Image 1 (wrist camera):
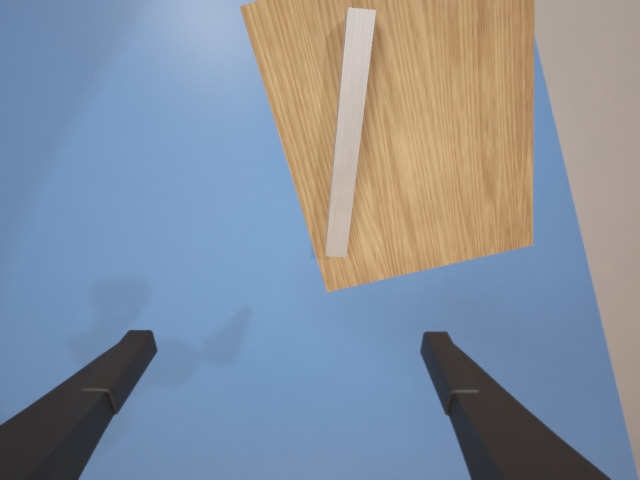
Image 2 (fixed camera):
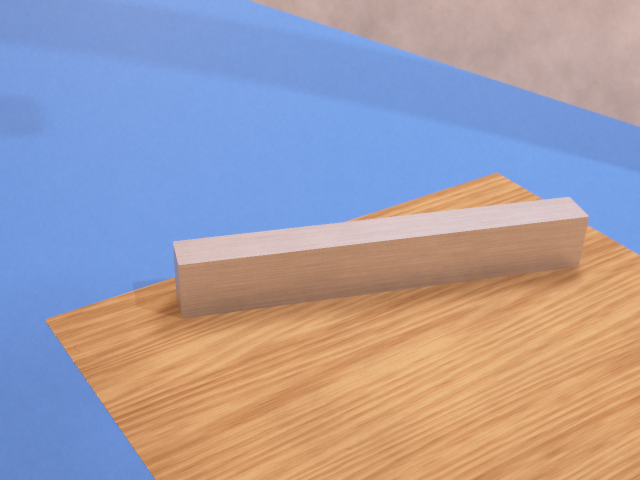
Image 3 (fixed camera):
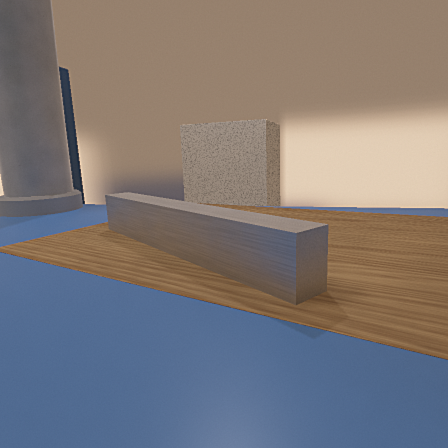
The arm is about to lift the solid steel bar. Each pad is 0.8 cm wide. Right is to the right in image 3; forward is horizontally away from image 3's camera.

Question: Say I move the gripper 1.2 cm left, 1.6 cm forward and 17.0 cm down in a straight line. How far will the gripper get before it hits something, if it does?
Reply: All the way
